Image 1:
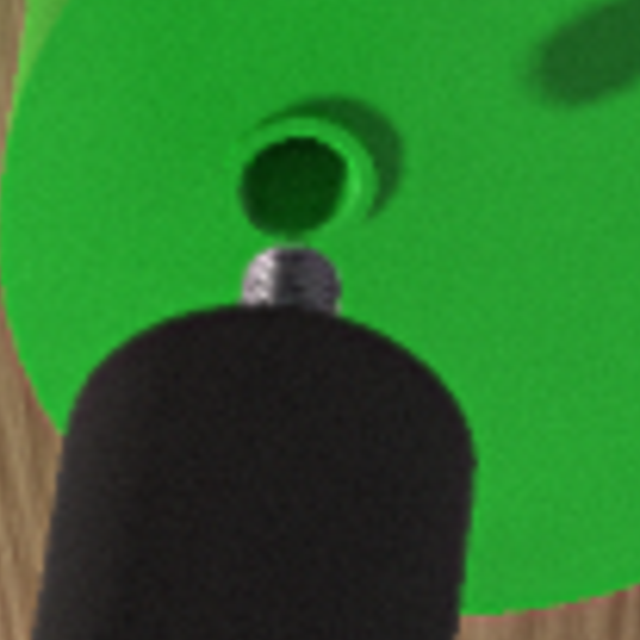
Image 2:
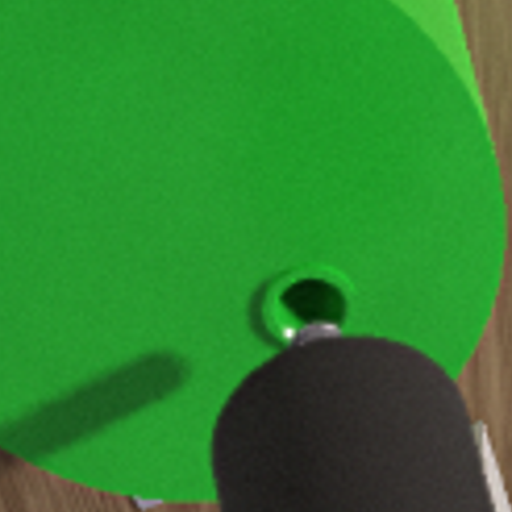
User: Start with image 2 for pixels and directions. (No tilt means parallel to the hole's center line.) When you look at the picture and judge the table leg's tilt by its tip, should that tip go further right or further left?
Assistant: The tip should go further right.
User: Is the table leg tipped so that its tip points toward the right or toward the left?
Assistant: Its tip points toward the left.
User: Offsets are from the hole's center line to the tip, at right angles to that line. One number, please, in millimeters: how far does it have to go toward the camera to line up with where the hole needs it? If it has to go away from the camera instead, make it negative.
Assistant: -1.7 mm
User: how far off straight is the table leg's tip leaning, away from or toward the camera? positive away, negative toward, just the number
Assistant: +3.6°
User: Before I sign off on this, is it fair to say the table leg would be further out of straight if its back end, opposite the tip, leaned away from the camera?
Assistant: No
